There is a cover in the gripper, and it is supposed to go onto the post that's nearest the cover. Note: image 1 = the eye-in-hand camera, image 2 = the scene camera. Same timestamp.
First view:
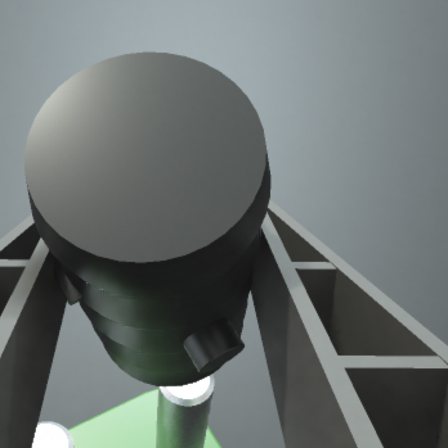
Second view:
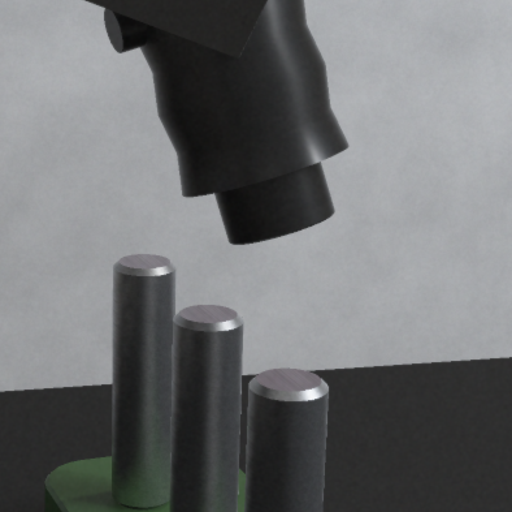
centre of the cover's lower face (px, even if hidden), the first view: [172, 326]
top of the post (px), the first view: [186, 378]
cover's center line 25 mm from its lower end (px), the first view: [166, 288]
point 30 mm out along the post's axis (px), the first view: [194, 302]
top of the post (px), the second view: [288, 379]
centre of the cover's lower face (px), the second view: [282, 228]
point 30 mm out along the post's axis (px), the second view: [296, 204]
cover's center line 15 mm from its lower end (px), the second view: [256, 140]
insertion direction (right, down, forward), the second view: [0.00, 0.95, 0.30]
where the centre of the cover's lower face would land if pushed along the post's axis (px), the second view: [276, 369]
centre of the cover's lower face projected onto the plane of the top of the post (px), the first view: [168, 386]
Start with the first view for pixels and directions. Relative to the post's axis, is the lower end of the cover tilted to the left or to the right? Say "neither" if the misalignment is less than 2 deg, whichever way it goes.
right
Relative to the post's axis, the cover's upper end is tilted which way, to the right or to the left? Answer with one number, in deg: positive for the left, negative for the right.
+3
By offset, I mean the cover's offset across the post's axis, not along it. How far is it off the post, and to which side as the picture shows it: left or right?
4.2 mm to the left
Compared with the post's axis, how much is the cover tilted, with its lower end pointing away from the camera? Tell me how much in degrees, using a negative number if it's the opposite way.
+19
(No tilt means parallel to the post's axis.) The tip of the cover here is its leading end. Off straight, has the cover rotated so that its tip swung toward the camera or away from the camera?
Away from the camera
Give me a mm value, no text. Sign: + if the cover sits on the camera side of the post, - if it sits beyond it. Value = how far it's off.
2.8
